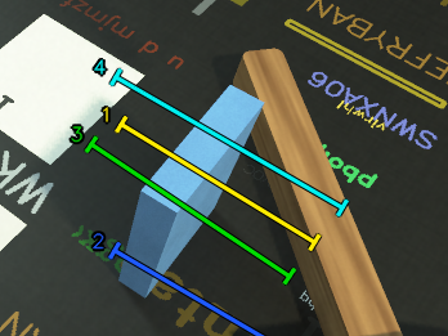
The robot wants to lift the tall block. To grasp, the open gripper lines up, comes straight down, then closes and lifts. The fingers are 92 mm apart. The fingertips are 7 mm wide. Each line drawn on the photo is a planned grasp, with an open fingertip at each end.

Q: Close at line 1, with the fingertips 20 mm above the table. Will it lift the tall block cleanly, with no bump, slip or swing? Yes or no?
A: Yes
